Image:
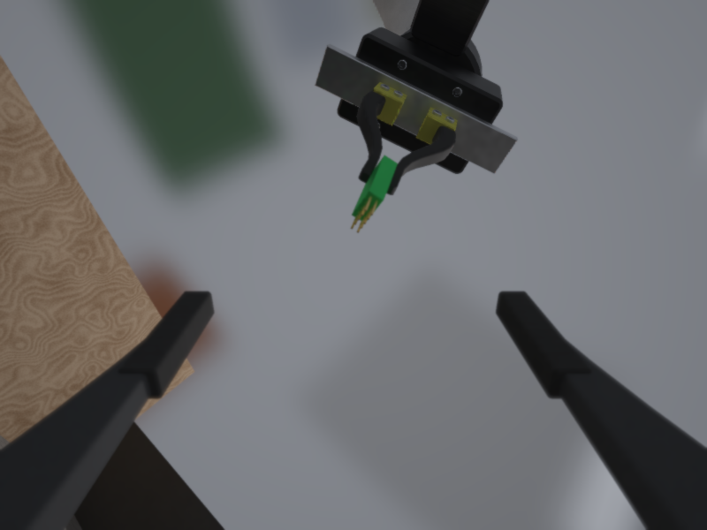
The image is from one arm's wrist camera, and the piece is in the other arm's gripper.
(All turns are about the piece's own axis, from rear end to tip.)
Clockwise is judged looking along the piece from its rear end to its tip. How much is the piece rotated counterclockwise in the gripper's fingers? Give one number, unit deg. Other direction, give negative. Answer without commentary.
9.3

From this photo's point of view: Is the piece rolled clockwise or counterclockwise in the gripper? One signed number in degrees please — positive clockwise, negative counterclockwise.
9.3

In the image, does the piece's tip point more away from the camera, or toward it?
toward
